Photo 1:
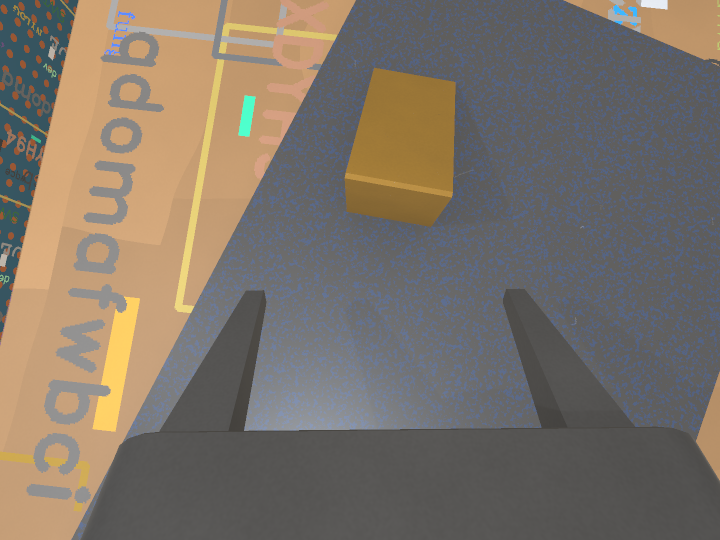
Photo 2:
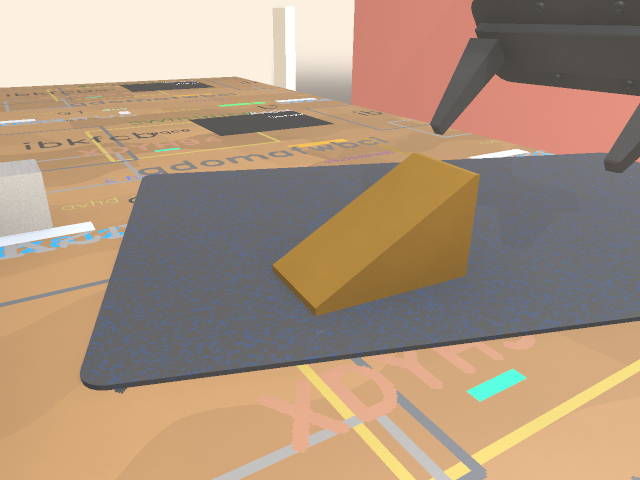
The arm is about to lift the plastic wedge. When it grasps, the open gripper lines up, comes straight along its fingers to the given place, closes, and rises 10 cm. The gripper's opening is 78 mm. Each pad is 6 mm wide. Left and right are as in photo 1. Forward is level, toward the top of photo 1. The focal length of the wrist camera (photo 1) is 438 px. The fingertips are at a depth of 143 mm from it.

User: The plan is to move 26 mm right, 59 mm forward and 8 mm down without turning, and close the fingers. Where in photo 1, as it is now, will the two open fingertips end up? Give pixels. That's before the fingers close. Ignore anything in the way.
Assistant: (347, 136) and (561, 135)

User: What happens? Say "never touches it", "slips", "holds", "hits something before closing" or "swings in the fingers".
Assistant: never touches it
